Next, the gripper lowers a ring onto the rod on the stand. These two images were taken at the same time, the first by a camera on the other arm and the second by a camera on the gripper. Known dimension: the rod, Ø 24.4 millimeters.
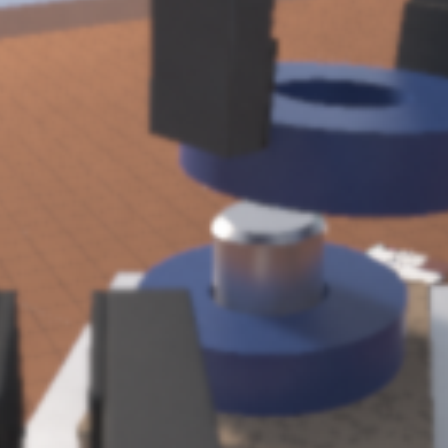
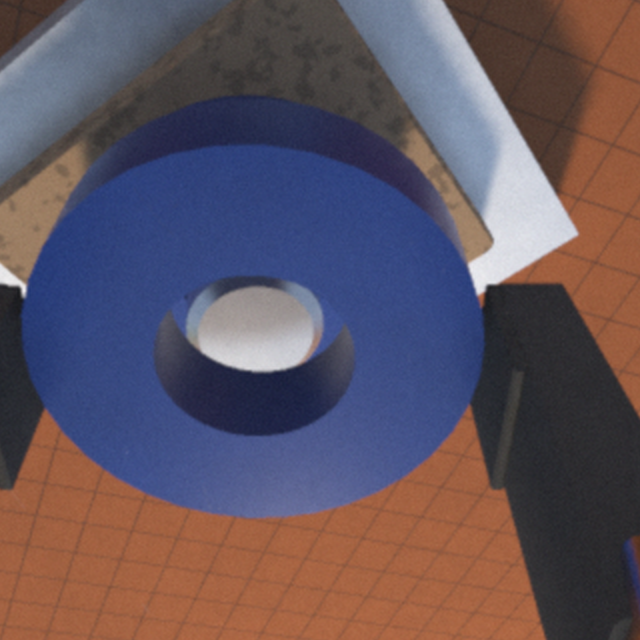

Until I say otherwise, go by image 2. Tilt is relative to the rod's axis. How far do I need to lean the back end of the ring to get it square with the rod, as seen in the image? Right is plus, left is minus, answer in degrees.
6°
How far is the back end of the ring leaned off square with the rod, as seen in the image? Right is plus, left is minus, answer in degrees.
-6°
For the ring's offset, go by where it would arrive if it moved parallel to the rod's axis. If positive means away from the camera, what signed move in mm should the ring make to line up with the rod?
+17.3 mm
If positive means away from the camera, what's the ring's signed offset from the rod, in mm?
-17.3 mm
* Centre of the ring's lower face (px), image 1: (331, 169)
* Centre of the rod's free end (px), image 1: (268, 215)
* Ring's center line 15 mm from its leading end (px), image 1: (341, 94)
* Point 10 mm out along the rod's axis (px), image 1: (268, 171)
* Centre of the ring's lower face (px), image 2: (259, 299)
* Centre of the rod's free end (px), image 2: (256, 334)
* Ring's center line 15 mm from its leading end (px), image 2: (254, 360)
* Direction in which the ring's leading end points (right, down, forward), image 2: [0.00, -0.58, 0.81]
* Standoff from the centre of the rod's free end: 14.0 mm
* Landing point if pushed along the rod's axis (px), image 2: (254, 250)
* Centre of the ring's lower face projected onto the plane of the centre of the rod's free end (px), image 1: (329, 234)
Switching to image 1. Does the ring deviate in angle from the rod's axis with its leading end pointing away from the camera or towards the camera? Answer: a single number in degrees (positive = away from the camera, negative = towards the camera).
-3
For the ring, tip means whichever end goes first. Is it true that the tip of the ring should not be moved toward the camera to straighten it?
Yes
